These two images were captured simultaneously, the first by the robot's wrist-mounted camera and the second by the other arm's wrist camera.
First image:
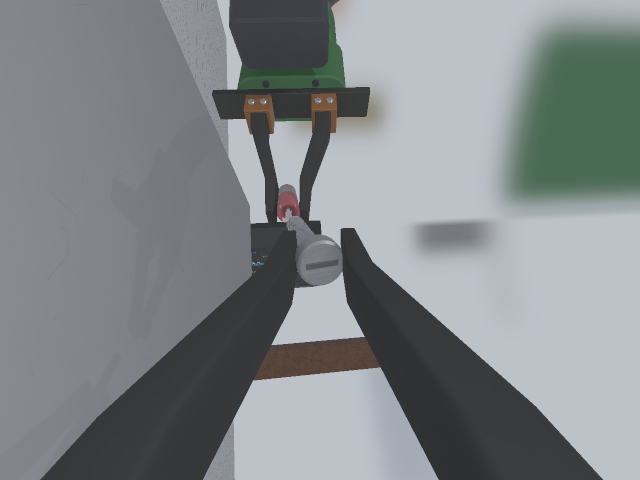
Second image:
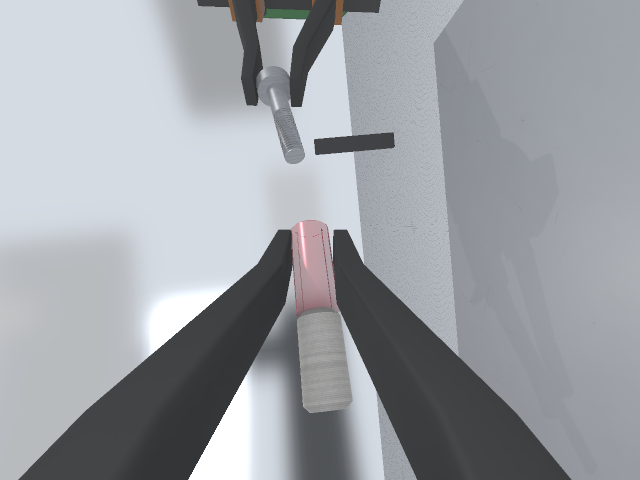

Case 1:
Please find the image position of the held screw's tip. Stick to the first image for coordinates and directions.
(295, 224)
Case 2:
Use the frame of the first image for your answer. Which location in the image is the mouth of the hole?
(288, 212)
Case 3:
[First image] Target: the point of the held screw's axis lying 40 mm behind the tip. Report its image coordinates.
(318, 258)
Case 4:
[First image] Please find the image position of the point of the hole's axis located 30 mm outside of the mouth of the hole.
(290, 230)
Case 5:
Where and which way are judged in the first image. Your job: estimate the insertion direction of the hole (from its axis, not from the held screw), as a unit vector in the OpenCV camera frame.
[-0.12, -0.35, 0.93]
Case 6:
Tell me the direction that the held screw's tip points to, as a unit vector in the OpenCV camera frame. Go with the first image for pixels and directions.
[-0.26, -0.32, 0.91]
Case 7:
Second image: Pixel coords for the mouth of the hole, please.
(309, 229)
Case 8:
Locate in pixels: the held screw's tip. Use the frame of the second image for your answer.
(295, 157)
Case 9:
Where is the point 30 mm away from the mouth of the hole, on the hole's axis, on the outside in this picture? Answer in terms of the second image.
(301, 161)
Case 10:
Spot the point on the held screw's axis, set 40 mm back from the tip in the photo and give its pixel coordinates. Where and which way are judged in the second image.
(274, 89)
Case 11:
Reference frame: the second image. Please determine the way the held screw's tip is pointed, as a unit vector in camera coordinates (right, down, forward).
[0.25, 0.86, -0.45]
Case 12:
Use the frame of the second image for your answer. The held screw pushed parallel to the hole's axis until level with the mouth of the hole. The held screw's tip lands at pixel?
(301, 225)
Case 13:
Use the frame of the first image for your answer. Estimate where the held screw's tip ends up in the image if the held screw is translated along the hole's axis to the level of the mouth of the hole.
(292, 207)
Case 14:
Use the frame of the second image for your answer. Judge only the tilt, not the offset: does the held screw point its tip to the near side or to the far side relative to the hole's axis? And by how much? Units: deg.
Far side, 1 degree
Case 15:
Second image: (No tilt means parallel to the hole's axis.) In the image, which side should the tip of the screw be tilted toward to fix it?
Left
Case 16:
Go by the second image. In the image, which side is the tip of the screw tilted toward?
Right
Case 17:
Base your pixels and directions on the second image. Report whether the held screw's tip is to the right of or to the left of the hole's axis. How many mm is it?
Left, 2 mm
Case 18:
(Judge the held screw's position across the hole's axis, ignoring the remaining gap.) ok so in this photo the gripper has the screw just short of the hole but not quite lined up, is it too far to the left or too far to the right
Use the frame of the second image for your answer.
too far to the left
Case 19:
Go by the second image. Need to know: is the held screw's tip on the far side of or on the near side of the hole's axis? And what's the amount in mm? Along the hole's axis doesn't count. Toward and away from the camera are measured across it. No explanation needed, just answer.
Near side, 3 mm
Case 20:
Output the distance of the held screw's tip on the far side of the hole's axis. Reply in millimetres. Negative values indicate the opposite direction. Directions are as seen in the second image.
-3
